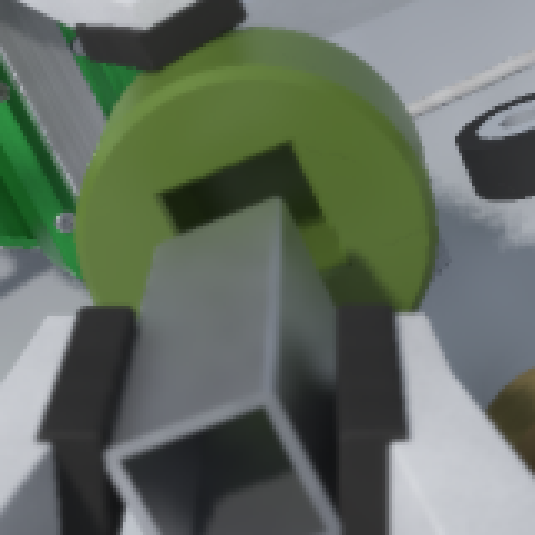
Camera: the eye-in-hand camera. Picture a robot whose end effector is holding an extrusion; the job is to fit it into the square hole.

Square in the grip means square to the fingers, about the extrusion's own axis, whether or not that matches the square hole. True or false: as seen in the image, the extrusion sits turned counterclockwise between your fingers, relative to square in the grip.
True

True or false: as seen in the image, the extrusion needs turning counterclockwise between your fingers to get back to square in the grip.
False
